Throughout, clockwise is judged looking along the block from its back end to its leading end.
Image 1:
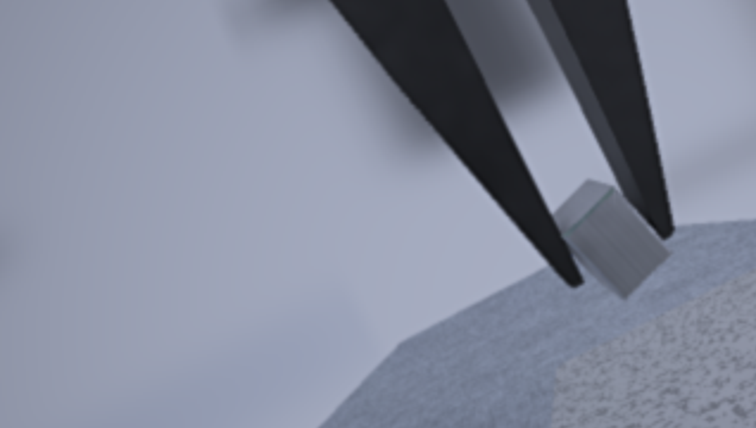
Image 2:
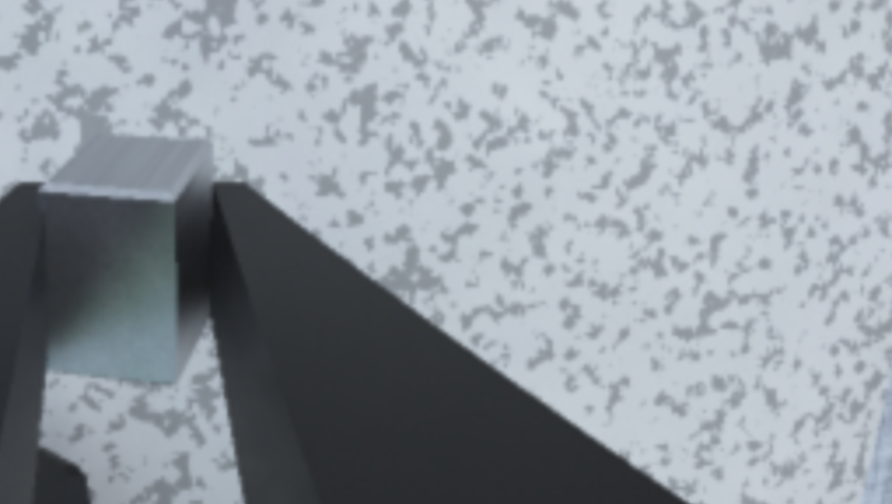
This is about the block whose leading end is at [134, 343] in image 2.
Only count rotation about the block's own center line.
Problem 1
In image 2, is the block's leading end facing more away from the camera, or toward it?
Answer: Away
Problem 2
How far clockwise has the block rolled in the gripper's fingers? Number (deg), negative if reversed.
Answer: +17
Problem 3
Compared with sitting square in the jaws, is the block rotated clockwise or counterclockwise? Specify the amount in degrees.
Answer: Clockwise, 17°
